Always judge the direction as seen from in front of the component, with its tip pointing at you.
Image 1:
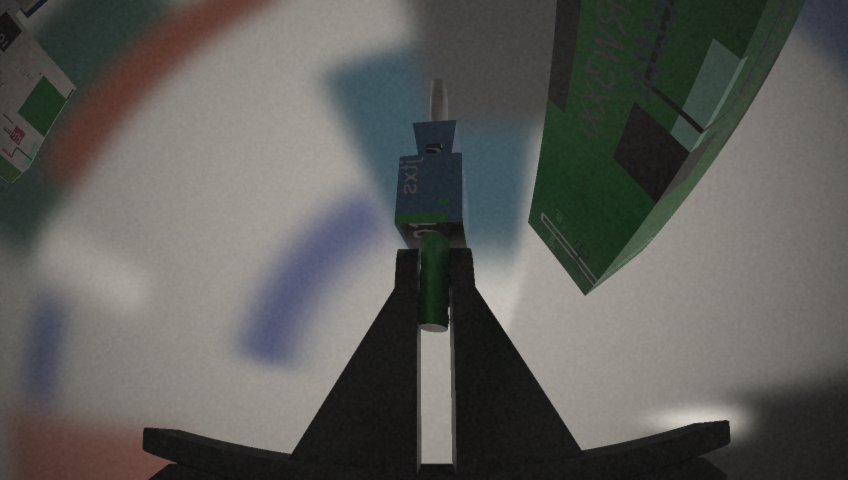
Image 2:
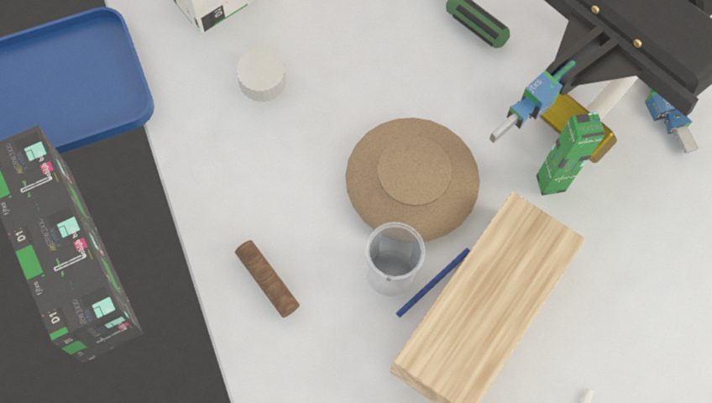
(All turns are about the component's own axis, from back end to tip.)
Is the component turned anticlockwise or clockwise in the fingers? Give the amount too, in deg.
Clockwise, 8 deg
